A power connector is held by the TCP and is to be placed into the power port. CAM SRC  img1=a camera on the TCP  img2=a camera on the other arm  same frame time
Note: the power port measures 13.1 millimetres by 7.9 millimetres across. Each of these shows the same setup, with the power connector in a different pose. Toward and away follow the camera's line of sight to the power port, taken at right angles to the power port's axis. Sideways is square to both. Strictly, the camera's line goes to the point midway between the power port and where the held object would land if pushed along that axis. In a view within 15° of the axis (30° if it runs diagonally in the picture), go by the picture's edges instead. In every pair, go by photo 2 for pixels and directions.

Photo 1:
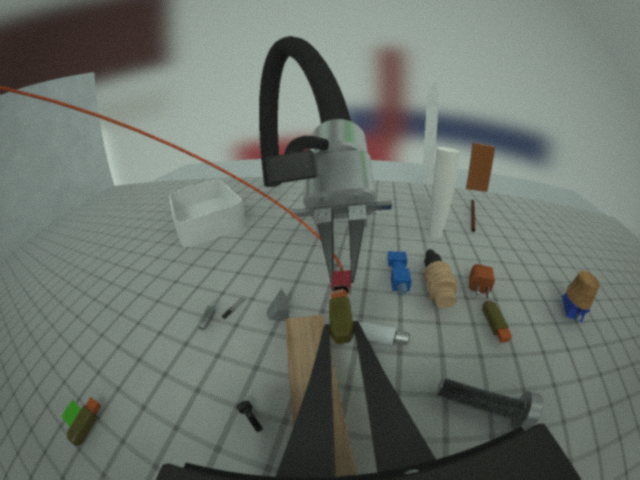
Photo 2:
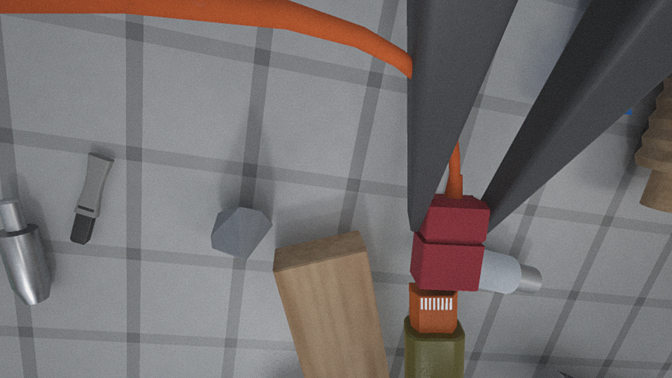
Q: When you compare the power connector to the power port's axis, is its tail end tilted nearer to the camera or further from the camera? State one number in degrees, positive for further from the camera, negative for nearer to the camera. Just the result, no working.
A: 4.3
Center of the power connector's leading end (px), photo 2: (433, 288)
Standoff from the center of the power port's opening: 3.0 mm

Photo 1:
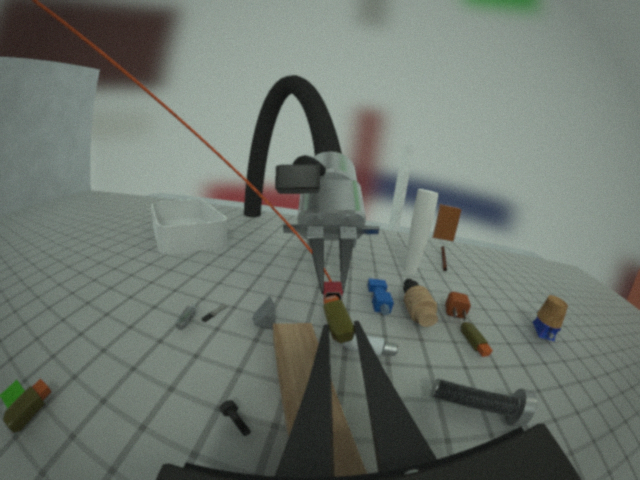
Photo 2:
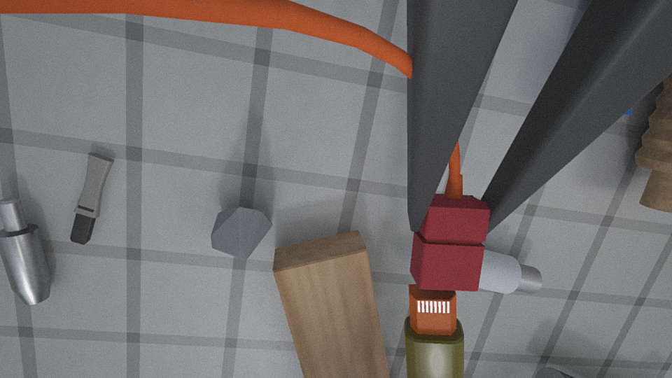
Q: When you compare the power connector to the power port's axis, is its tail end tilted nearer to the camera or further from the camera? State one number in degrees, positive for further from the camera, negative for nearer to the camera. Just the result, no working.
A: 7.5
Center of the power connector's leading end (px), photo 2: (431, 291)
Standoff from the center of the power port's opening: 3.8 mm

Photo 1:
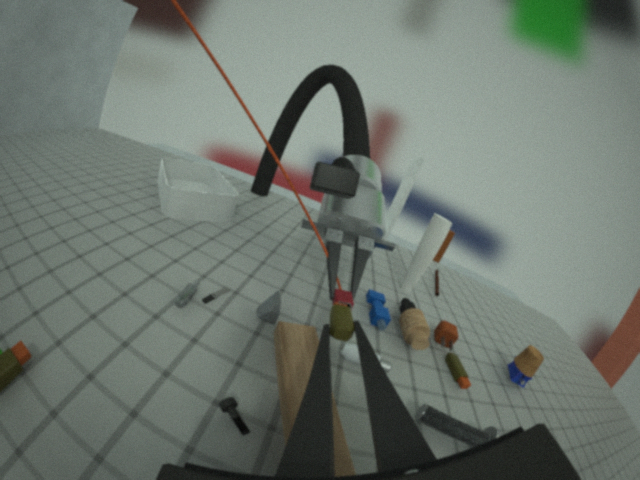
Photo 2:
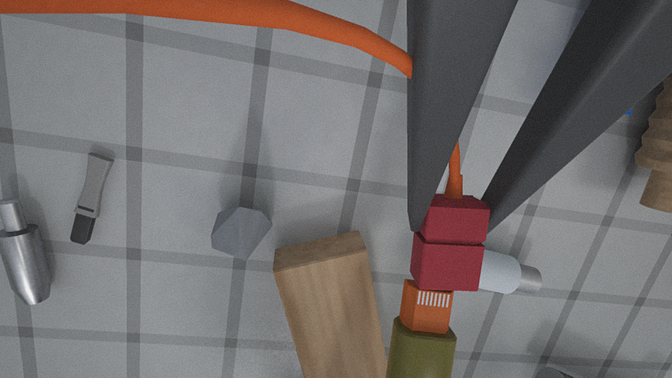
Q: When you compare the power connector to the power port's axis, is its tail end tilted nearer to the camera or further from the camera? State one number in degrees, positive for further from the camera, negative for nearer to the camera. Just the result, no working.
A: -8.2
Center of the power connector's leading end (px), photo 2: (430, 285)
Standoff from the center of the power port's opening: 1.4 mm

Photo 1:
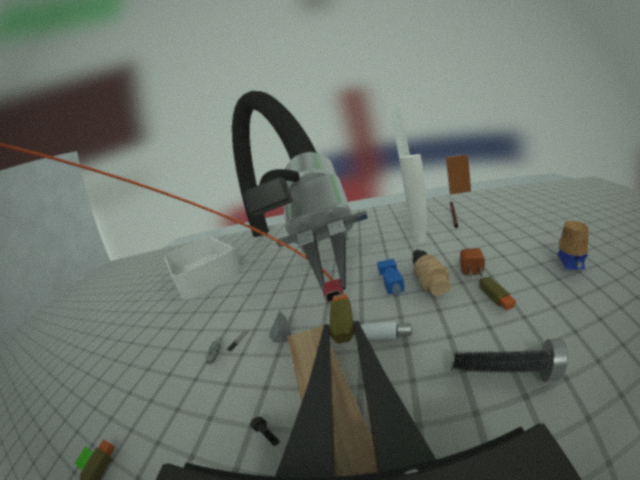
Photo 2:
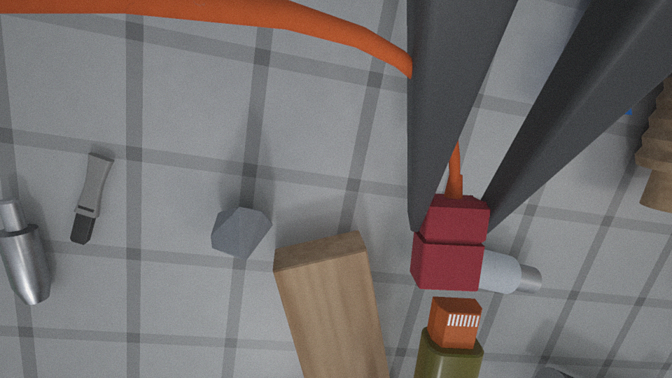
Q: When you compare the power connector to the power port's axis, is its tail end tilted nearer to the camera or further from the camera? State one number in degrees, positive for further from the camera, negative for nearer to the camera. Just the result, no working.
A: 3.5
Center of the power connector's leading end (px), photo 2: (459, 304)
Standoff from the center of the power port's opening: 7.0 mm

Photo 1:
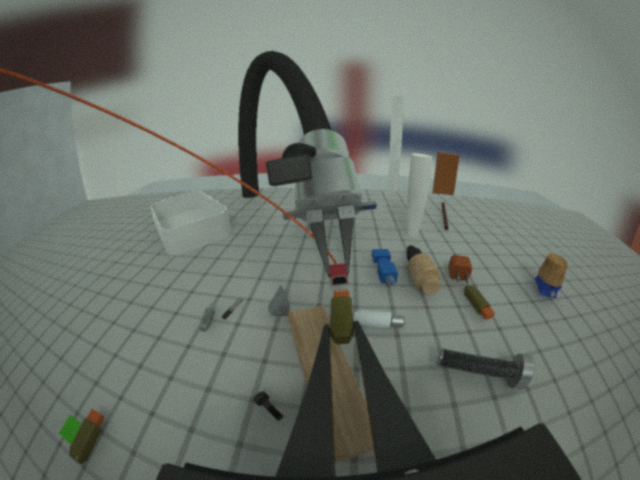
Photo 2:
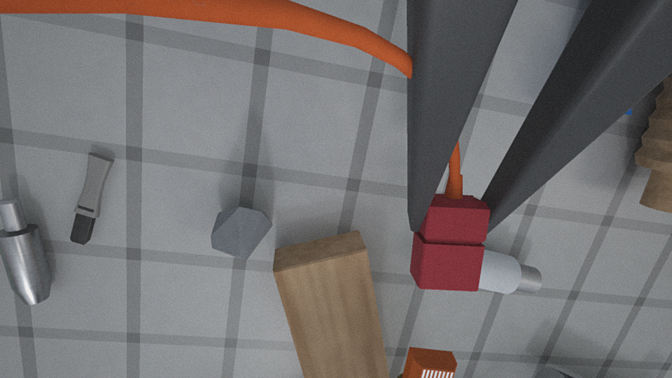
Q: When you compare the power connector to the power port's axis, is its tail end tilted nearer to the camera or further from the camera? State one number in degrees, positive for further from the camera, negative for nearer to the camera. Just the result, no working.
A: 3.5
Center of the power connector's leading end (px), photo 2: (434, 358)
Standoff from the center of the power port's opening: 22.7 mm
